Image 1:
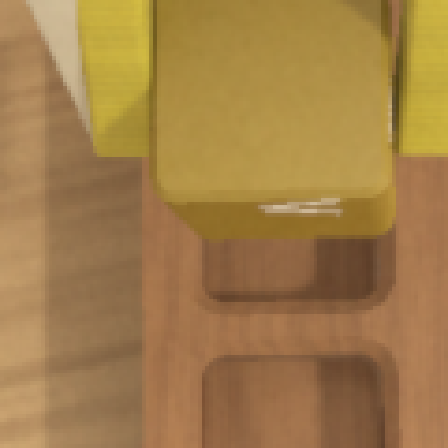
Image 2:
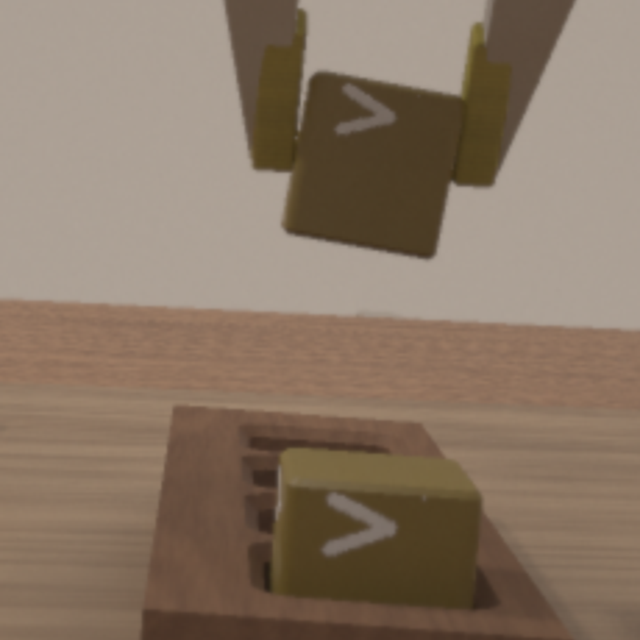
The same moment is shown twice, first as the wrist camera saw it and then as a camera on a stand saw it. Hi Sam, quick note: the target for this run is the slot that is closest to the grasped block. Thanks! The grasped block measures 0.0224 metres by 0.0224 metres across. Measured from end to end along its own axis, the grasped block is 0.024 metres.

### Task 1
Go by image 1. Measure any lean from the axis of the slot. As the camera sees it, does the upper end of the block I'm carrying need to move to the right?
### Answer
Yes
